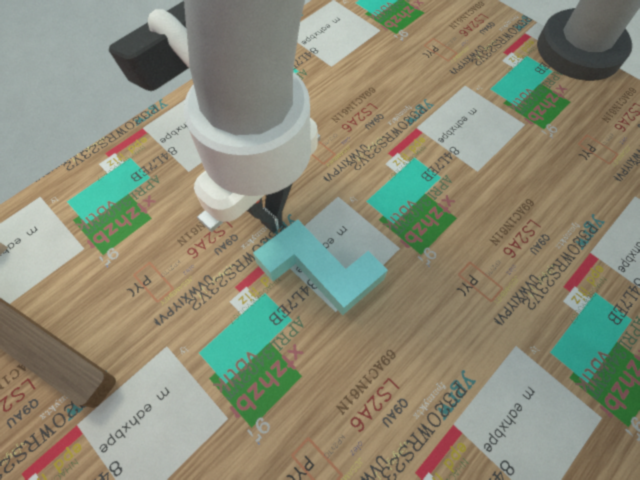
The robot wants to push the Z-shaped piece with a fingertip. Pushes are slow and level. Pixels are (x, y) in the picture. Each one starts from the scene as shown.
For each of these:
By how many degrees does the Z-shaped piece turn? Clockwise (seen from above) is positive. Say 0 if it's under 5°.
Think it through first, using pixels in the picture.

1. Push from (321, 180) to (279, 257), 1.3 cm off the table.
Center of mass: (319, 266)
Looking along the push, its line passes 3.2 cm right of the center of mass.
Pushing on the right turns it counterclockwise.
Answer: -38

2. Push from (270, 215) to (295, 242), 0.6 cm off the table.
Center of mass: (319, 266)
The line of the push goes through the center of mass.
That leaves almost no lever to turn it.
Answer: 0
